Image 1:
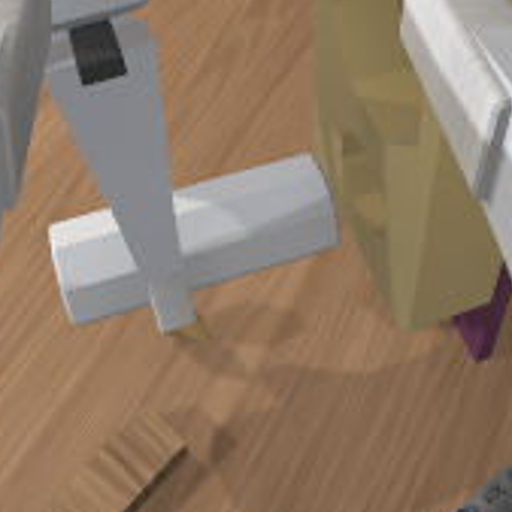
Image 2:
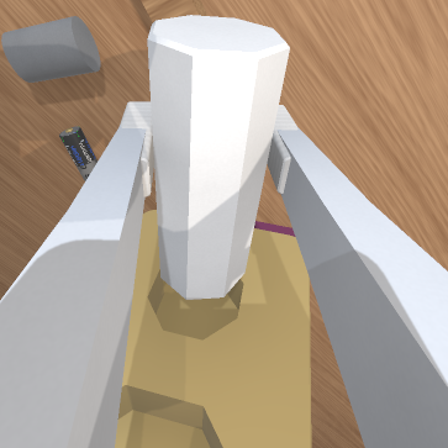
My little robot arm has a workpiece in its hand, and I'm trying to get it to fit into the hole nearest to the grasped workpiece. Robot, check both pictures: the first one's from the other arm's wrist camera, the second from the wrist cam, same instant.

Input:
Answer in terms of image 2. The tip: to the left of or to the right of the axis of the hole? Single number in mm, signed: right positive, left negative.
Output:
2.2

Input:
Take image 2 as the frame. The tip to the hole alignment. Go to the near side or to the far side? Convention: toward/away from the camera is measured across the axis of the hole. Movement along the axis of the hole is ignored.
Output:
near side

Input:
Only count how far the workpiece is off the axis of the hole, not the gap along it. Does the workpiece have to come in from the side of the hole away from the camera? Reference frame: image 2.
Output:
Yes

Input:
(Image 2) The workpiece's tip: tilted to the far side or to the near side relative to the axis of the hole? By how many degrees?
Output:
far side, 0.7 degrees
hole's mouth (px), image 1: x=362, y=184
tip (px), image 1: x=323, y=200
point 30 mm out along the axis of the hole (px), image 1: x=288, y=207
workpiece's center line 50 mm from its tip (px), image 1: x=196, y=237
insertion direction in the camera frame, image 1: [0.94, -0.27, 0.23]
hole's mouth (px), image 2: x=197, y=290
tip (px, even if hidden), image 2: x=202, y=262
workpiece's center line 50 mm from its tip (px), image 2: x=208, y=175
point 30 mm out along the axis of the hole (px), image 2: x=197, y=247
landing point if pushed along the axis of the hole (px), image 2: x=202, y=282
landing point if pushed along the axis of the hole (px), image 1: x=360, y=188
